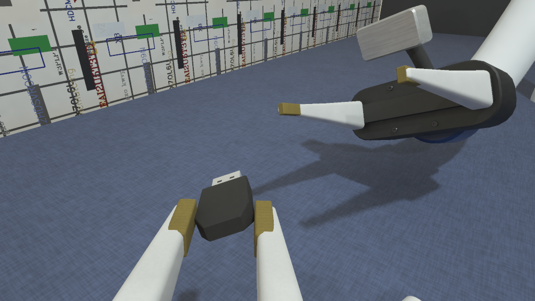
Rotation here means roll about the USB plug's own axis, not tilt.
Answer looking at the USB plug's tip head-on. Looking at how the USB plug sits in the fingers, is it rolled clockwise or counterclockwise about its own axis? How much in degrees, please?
Clockwise, 20°

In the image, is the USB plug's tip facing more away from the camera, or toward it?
Away

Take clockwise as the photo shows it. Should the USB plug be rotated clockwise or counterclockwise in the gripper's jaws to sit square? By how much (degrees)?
Clockwise, 20°
